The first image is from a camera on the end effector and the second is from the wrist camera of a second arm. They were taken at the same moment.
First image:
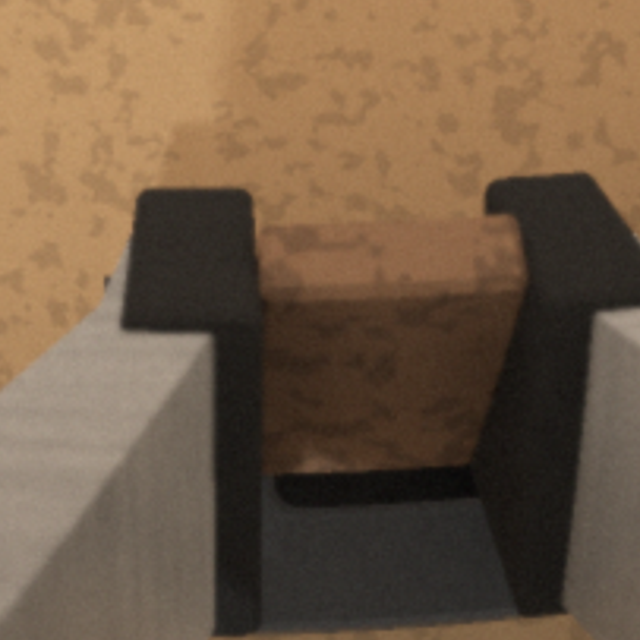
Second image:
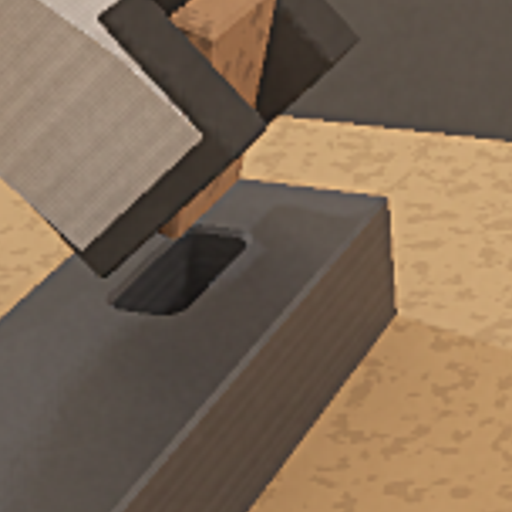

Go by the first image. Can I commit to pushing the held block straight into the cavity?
No. Tilt the held block's rear end 17° toward the bottom of the picture, pivoting on its bottom. Shift the held block 3.5 mm to the right. Then push it straight in.
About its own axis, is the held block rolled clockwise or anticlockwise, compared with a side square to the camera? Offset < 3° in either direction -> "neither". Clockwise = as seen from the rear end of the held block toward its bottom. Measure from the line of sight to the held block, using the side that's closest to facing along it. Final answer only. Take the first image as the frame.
anticlockwise
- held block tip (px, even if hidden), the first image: [361, 441]
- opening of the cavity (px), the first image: [395, 451]
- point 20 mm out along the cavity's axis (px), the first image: [425, 407]
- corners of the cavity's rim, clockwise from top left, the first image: [272, 404], [509, 391], [518, 493], [274, 508]
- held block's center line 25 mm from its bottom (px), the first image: [389, 277]
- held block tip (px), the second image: [187, 202]
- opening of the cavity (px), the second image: [181, 268]
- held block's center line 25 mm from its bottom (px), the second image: [220, 20]
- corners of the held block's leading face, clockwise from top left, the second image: [137, 224], [199, 166], [233, 180], [173, 239]
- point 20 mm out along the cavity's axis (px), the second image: [162, 115]
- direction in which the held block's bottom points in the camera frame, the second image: [-0.23, 0.83, 0.51]
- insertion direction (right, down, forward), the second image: [0.04, 0.90, 0.43]
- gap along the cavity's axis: 7.1 mm
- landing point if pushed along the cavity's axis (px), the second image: [193, 254]
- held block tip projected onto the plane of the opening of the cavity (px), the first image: [353, 454]
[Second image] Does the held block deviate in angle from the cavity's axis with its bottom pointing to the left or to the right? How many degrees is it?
left, 14°
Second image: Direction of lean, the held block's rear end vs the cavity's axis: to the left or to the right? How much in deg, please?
right, 14°
